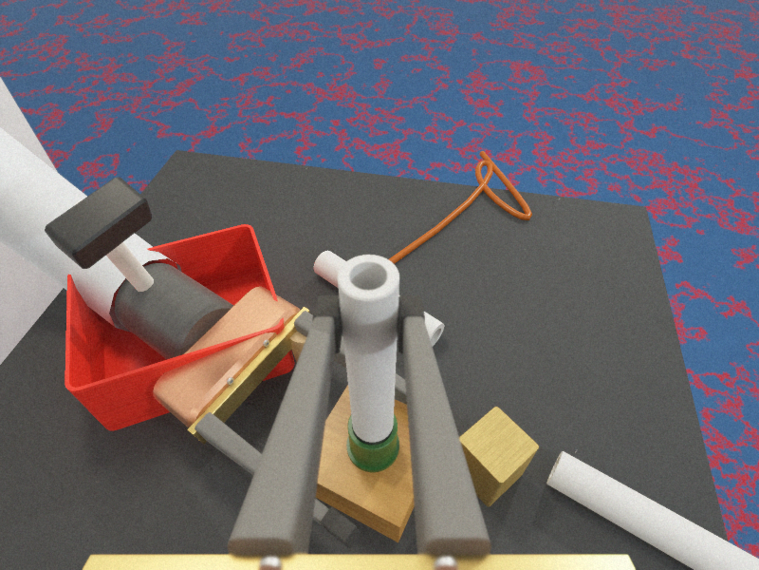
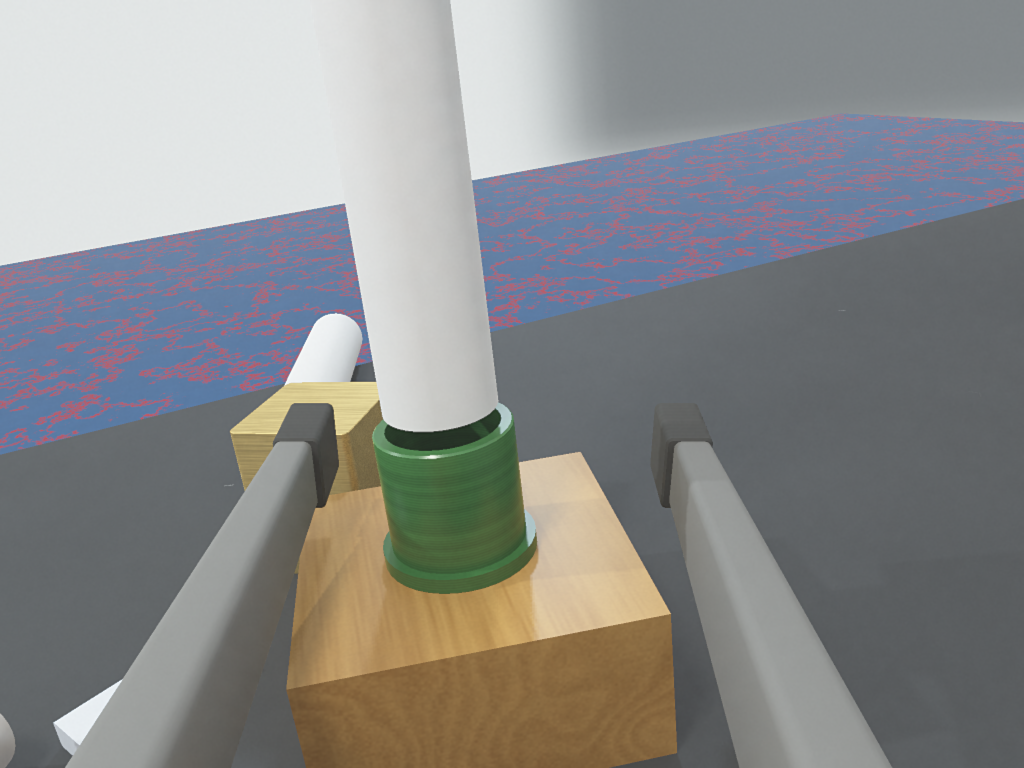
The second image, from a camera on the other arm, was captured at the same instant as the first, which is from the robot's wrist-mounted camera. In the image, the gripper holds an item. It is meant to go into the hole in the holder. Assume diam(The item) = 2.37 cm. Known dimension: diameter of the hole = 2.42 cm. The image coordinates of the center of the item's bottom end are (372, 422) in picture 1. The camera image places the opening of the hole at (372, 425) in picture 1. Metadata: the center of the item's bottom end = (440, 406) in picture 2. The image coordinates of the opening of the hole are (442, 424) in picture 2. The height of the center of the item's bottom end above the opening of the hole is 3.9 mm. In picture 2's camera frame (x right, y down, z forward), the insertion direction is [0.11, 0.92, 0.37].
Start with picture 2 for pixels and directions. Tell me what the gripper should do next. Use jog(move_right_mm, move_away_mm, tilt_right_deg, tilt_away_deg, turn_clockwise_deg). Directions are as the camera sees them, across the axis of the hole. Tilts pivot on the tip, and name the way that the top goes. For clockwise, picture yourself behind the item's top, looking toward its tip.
jog(-0.1, -0.2, 0, 0, 0)
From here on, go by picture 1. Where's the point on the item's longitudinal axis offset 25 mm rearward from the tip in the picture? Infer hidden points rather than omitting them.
(372, 401)
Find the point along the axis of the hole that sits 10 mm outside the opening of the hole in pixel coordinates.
(372, 417)
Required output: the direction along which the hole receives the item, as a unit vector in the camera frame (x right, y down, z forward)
[0.00, 0.66, 0.76]
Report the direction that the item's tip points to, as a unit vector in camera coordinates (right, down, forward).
[0.00, 0.65, 0.76]
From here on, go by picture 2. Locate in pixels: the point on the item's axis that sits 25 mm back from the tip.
(423, 288)
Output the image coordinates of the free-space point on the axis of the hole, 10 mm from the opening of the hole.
(436, 379)
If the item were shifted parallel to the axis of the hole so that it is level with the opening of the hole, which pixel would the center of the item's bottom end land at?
(443, 423)
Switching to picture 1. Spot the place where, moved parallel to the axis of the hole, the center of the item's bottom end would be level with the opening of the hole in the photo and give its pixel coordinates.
(372, 425)
